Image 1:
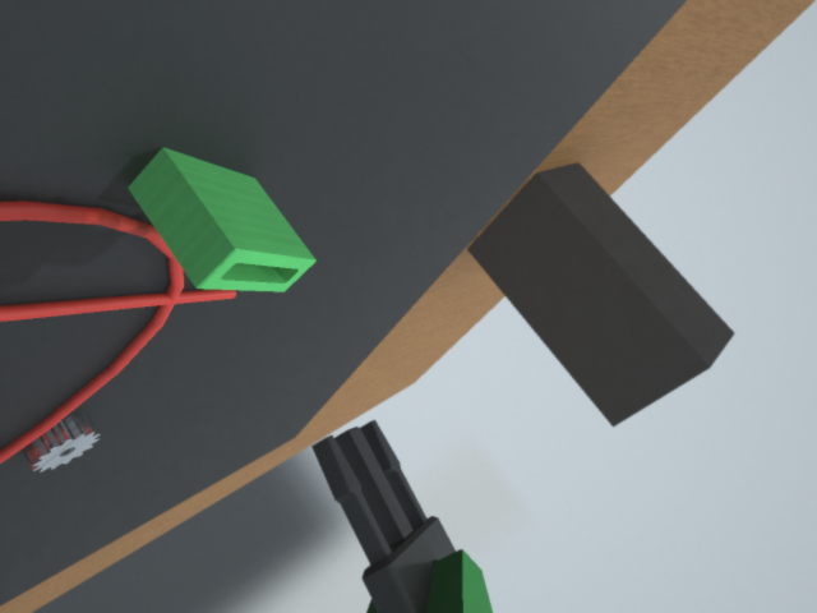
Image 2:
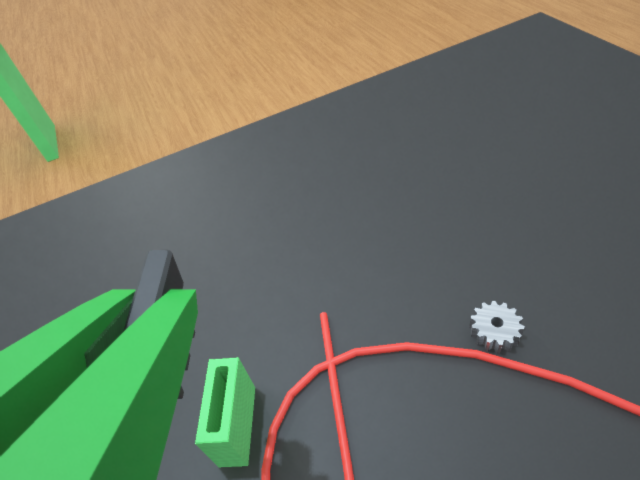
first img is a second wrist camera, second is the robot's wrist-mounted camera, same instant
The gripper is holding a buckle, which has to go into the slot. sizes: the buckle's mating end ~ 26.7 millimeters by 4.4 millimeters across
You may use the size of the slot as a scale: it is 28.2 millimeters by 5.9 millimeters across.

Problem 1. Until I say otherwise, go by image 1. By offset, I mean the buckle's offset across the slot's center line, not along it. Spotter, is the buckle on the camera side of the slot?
Yes

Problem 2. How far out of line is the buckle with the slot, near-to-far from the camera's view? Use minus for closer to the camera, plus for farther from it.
-5.2 mm

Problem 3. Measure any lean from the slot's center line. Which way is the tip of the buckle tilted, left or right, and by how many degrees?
Right, 8 degrees

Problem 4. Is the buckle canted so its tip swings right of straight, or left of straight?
Right

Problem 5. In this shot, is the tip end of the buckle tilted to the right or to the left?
It's tilted to the right.

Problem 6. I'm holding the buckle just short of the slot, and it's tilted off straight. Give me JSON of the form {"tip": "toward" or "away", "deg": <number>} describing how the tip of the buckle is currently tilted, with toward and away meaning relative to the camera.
{"tip": "toward", "deg": 2}

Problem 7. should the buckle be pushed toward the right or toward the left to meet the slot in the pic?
toward the right

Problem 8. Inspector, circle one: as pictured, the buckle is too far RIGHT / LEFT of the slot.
Left
